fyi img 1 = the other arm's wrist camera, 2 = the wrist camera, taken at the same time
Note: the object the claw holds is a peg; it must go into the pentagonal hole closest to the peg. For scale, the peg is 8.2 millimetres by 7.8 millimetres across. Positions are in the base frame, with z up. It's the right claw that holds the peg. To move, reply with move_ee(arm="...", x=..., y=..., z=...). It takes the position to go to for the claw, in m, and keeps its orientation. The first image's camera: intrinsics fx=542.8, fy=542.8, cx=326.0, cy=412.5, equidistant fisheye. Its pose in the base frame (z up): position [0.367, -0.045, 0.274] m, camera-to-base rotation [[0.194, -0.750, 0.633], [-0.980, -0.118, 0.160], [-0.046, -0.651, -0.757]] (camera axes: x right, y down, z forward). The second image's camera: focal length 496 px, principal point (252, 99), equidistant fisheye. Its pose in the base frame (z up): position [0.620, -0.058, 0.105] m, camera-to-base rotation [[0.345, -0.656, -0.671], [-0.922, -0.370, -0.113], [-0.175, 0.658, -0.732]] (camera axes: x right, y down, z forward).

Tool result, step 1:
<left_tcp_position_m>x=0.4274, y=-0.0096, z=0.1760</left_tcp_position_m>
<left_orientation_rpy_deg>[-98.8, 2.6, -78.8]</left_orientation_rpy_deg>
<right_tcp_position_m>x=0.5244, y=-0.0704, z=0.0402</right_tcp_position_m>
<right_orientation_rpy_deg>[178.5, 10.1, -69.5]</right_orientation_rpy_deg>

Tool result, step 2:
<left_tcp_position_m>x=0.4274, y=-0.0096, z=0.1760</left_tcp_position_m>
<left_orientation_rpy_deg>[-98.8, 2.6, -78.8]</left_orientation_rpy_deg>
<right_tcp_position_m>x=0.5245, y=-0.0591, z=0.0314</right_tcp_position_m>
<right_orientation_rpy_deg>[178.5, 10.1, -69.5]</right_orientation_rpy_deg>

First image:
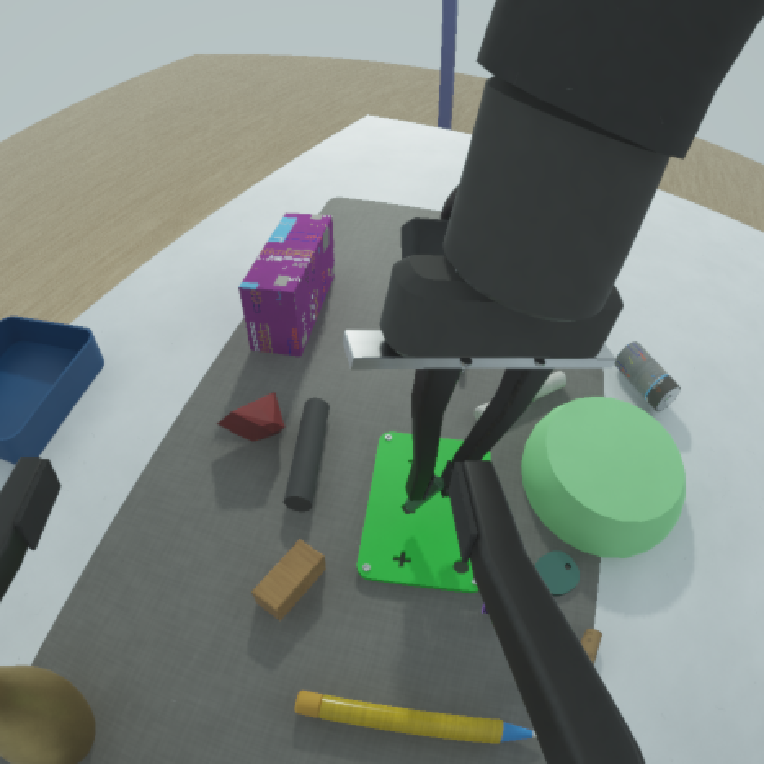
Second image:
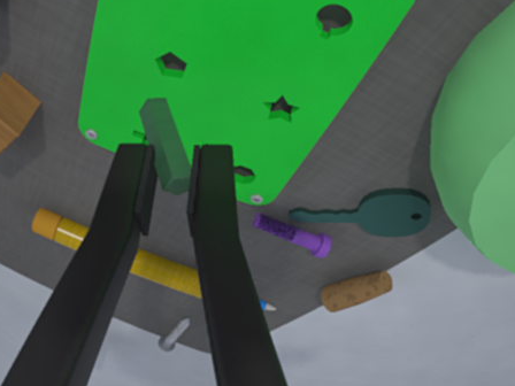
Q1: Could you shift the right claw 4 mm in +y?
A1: move_ee(arm="right", x=0.5245, y=-0.0551, z=0.0314)

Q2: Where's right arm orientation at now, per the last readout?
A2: [178.5, 10.1, -69.5]
